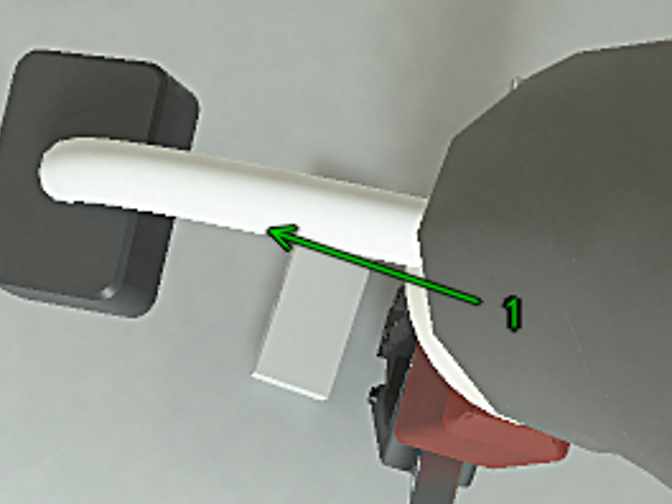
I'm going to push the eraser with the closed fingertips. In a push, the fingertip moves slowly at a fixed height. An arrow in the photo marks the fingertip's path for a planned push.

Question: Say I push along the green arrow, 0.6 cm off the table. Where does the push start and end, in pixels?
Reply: From (478, 301) to (271, 231)

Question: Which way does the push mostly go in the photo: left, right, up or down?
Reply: left

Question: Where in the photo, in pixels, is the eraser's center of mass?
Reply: (318, 297)

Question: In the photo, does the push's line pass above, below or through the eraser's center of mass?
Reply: Above it

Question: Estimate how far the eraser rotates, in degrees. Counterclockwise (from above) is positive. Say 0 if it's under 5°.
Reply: 61
